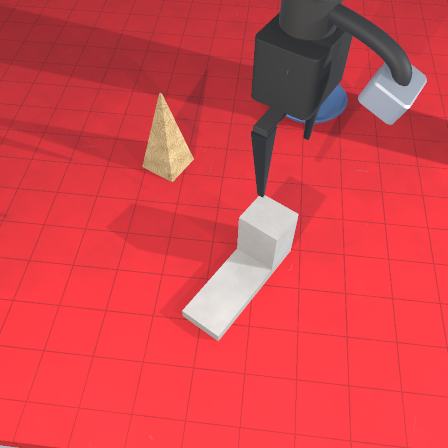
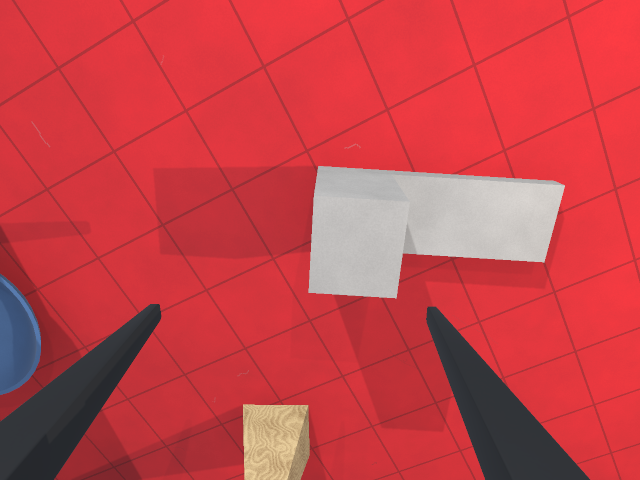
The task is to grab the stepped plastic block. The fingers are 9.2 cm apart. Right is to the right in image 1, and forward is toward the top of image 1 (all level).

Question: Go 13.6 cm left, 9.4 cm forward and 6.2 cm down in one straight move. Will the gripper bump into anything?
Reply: No.
